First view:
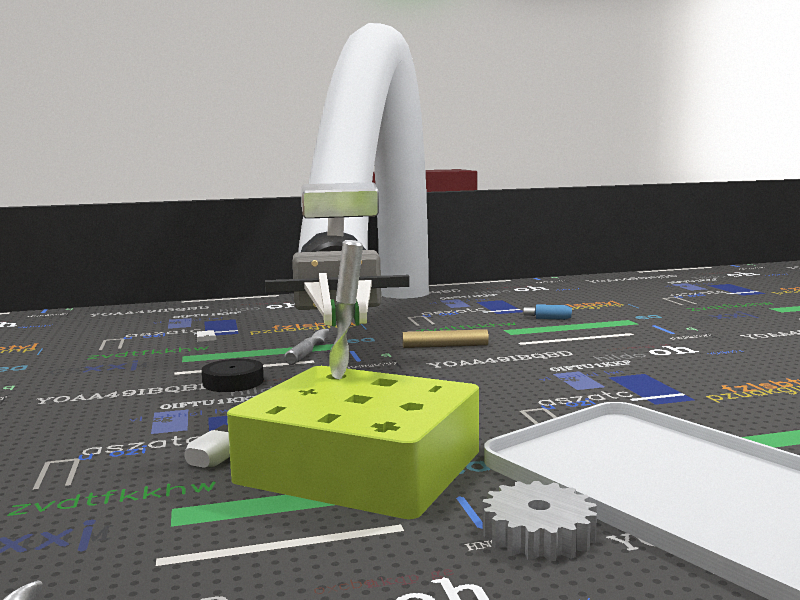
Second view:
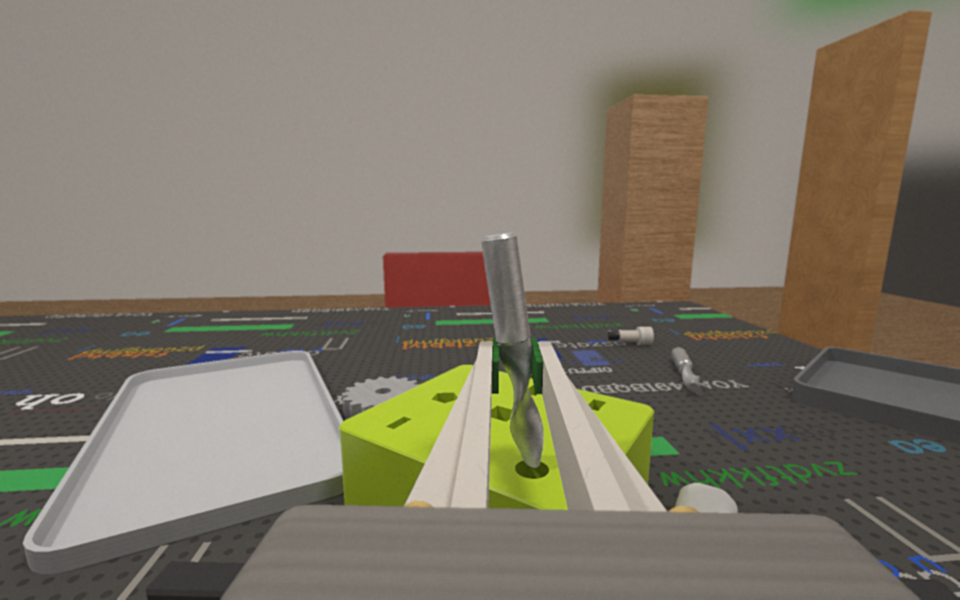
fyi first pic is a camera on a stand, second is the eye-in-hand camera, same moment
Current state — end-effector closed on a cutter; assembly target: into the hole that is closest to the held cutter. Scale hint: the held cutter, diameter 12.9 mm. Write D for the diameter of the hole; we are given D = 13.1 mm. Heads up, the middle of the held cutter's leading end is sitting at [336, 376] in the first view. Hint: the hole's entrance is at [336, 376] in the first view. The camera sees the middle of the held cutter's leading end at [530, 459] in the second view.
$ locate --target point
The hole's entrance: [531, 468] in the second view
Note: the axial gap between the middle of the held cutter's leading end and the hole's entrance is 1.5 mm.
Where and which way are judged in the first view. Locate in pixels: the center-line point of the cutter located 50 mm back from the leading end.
[345, 300]
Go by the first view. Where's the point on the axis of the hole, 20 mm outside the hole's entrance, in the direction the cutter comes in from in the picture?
[335, 346]
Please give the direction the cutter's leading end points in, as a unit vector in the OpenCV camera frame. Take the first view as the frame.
[-0.13, 0.97, 0.20]
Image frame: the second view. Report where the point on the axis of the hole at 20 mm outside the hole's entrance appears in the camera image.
[533, 420]
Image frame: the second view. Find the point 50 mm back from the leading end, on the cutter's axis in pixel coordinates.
[513, 336]
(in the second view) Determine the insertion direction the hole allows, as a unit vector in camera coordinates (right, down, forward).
[0.00, 0.98, 0.21]
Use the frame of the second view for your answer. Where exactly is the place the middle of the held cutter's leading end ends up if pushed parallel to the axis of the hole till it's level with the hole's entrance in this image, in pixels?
[530, 462]
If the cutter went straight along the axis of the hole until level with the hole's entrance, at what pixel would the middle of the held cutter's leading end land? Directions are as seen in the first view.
[336, 378]
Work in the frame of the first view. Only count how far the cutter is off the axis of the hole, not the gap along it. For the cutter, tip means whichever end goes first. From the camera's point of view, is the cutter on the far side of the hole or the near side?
The near side
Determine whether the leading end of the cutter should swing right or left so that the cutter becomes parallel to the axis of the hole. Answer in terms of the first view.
right
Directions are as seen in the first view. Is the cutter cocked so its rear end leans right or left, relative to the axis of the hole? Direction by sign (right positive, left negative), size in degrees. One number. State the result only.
9
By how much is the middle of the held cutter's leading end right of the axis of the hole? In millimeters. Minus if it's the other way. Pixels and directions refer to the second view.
-0.5
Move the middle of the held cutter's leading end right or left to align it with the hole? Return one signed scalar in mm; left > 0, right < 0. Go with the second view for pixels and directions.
-0.5
